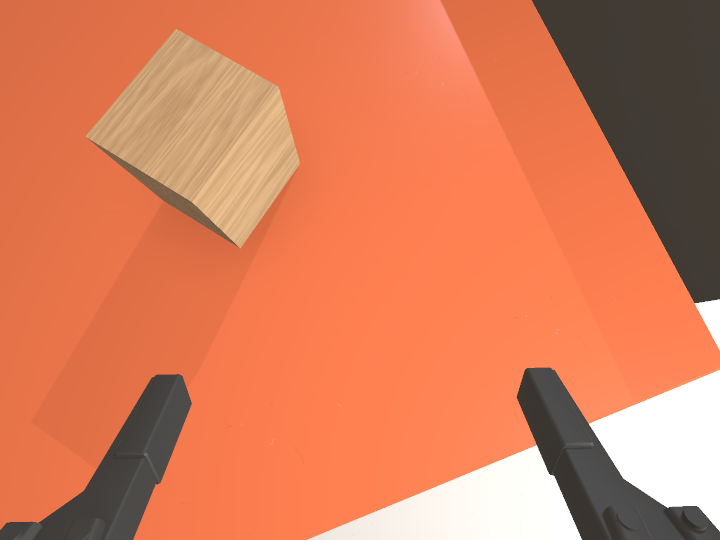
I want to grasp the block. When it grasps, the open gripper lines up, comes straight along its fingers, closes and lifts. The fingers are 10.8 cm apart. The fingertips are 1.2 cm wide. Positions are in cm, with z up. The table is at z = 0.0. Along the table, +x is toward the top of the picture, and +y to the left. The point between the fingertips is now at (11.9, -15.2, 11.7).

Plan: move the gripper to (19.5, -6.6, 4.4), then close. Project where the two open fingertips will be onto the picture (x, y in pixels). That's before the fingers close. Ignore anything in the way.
(93, 231) and (296, 229)

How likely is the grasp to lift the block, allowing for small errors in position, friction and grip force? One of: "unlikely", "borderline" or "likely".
unlikely
